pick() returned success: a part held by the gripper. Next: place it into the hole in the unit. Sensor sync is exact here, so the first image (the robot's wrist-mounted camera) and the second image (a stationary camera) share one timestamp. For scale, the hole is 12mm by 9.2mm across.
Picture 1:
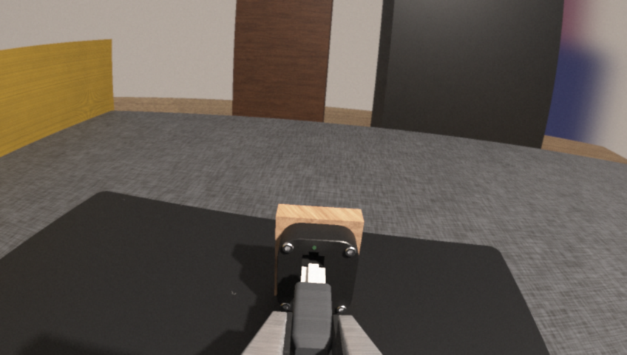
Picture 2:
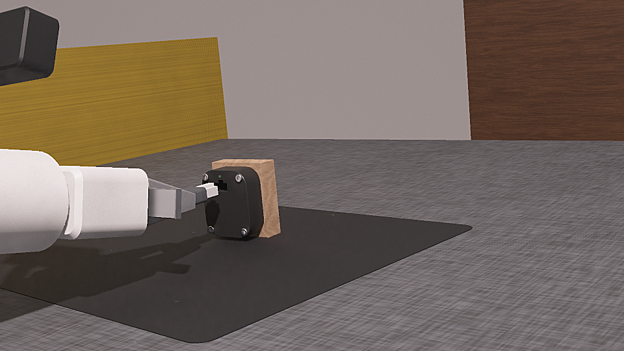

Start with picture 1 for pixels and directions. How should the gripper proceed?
It's lined up and straight, so push it straight in.
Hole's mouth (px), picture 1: (313, 260)
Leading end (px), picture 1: (313, 272)
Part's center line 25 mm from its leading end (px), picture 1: (312, 304)
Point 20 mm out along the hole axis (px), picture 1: (312, 283)
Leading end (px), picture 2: (212, 190)
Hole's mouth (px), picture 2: (221, 187)
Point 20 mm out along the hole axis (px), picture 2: (203, 192)
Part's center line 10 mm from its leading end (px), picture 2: (203, 192)
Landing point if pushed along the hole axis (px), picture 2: (221, 187)
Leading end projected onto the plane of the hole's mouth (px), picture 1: (313, 260)
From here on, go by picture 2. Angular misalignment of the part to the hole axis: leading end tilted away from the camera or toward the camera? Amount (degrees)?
0°
